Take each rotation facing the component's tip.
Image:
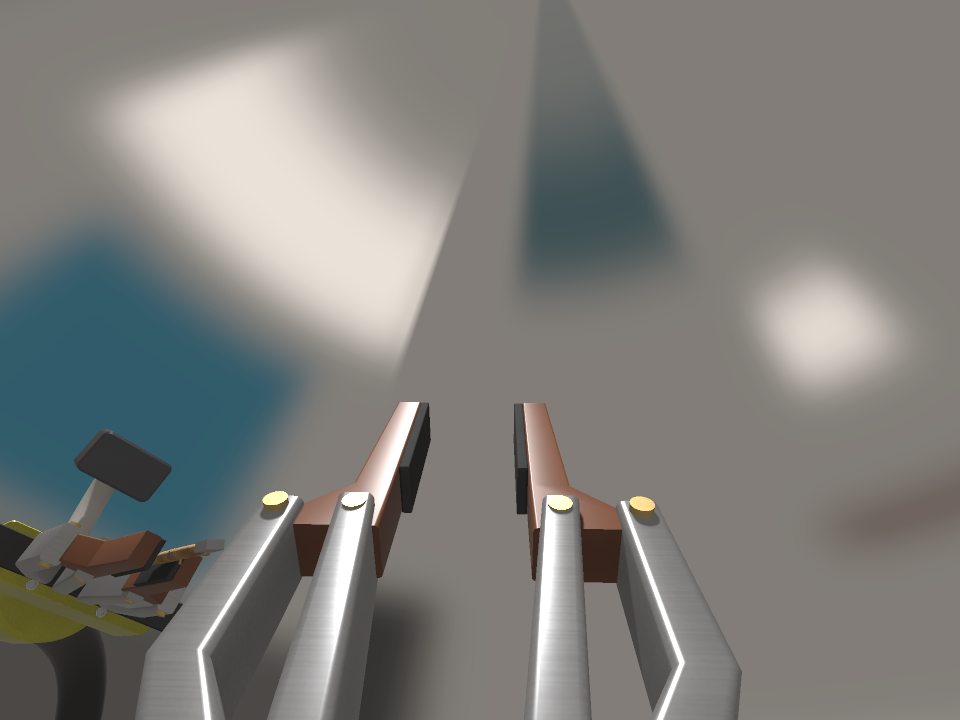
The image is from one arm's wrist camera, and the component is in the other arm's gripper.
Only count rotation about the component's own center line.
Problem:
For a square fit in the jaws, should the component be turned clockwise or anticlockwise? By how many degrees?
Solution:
Clockwise, 25°
